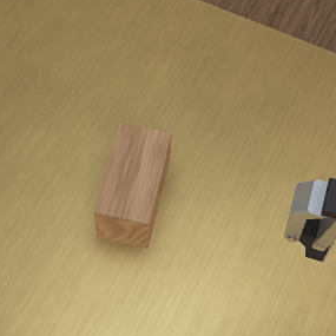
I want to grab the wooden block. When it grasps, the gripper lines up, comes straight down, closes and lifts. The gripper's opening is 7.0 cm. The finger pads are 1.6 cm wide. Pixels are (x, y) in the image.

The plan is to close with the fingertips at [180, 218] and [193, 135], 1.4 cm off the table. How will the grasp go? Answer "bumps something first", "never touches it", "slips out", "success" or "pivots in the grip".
never touches it
